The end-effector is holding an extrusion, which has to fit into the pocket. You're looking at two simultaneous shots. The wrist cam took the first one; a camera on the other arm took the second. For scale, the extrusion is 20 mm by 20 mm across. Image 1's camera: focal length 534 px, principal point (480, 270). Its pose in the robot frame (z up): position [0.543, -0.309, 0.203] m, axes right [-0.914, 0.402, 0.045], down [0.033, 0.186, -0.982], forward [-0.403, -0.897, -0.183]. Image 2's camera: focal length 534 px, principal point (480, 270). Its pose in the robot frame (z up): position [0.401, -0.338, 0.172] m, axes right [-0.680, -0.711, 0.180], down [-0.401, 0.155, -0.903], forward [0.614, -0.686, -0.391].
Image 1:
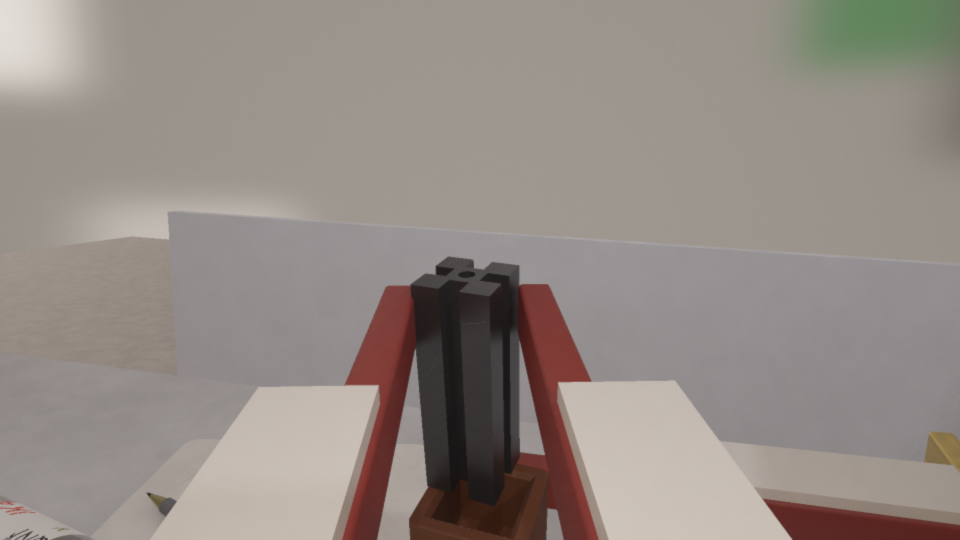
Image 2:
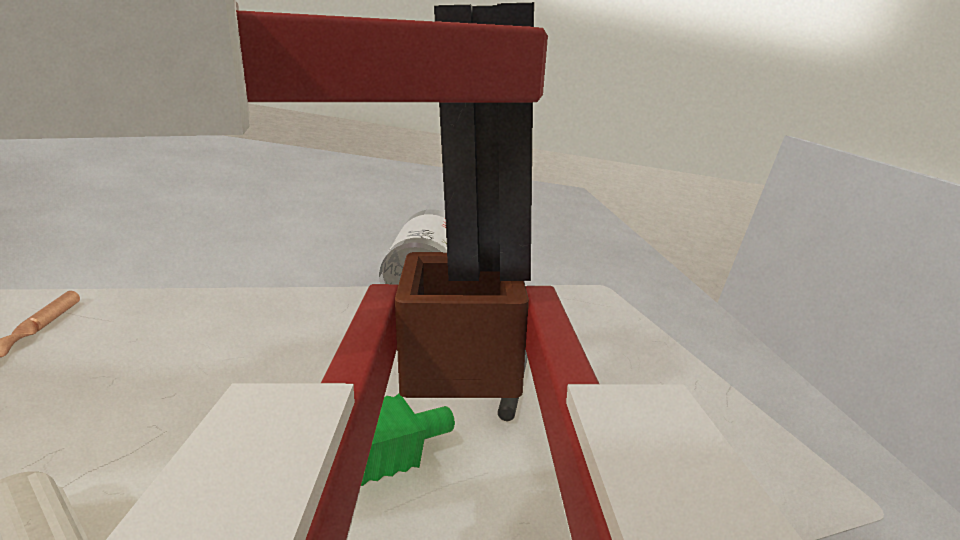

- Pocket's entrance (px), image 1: (482, 494)
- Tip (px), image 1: (474, 471)
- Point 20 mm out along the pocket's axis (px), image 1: (481, 431)
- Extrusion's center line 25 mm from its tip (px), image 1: (471, 397)
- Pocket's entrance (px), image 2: (462, 274)
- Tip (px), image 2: (490, 264)
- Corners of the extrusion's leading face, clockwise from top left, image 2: (456, 251), (528, 250), (530, 280), (448, 280)
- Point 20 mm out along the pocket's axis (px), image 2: (463, 197)
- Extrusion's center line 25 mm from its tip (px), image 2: (489, 169)
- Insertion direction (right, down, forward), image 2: [-0.02, 0.92, 0.40]
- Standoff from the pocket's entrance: 0.6 mm
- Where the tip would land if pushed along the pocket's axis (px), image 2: (490, 267)
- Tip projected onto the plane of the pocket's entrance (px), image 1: (474, 472)
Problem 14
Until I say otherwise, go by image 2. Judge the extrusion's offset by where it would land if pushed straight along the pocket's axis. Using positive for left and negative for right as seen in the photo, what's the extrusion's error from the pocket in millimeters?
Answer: -7.3 mm
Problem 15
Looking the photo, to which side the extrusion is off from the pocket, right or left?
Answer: Right
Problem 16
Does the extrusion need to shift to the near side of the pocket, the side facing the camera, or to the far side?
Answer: near
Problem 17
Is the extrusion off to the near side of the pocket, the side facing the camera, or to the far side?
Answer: far
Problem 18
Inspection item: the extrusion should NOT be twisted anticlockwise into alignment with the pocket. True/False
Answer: False
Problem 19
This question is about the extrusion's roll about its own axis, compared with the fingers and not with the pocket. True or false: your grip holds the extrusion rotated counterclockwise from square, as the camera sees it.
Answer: False
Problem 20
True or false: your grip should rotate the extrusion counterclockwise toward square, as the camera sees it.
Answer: True
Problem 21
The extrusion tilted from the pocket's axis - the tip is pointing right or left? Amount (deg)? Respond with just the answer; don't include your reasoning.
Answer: 3 degrees right
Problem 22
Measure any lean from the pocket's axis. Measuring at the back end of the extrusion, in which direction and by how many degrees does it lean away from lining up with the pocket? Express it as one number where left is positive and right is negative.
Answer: +3°
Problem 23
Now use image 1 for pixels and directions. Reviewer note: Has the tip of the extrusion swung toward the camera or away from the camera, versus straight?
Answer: The tip has swung 3° away from the camera.
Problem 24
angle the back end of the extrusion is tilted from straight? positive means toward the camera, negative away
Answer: +3°
